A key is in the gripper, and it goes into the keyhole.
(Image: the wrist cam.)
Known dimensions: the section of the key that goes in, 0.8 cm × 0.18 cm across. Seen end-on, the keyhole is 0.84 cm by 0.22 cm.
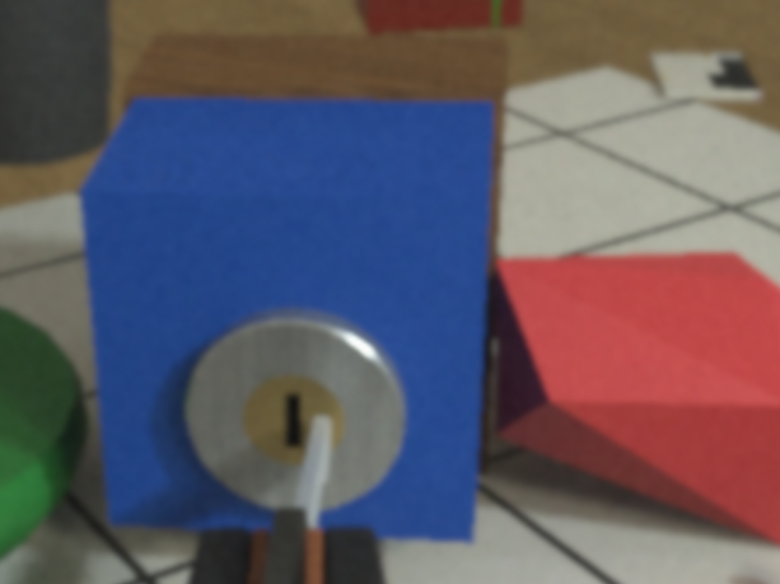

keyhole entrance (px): (293, 420)
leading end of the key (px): (324, 431)
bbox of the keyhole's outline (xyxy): [284, 393, 302, 447]
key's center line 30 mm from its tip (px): (298, 555)
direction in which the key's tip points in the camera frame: [0.14, -0.52, 0.84]
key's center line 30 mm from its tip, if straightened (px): (299, 556)
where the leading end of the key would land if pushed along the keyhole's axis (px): (325, 426)
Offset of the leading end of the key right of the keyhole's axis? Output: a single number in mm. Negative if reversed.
4
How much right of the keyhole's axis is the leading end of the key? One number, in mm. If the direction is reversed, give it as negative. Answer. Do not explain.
4
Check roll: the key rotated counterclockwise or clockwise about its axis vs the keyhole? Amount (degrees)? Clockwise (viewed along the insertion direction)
0°
